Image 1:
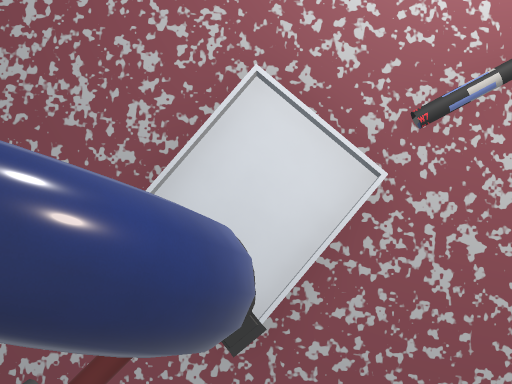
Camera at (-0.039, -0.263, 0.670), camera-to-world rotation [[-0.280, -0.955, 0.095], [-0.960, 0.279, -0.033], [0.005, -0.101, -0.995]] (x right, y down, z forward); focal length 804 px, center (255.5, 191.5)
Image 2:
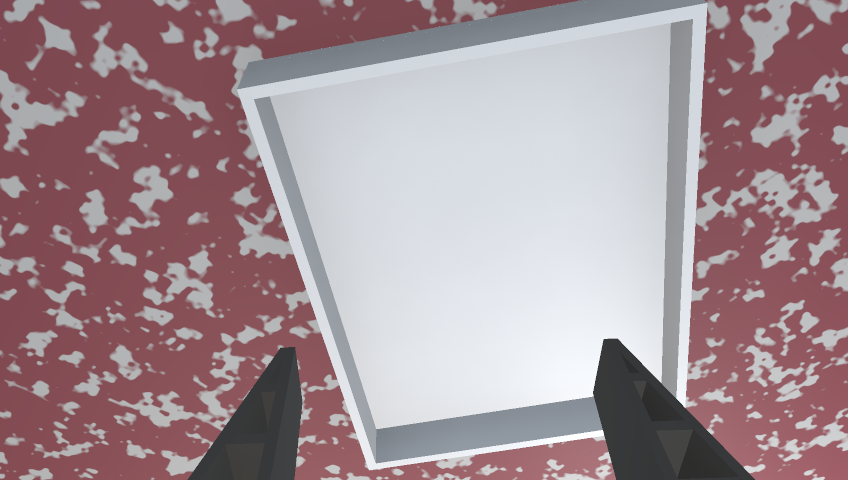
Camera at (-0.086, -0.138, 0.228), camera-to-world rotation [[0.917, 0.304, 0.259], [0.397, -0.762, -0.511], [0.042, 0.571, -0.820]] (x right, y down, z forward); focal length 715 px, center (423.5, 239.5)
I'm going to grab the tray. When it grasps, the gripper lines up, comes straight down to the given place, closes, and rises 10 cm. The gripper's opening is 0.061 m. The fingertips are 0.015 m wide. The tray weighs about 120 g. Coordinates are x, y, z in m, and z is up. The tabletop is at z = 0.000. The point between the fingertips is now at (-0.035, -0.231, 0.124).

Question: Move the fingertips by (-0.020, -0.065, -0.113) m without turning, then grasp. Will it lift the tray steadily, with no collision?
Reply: Yes

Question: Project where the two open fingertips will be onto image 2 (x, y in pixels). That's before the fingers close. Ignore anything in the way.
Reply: (223, 255) and (387, 252)
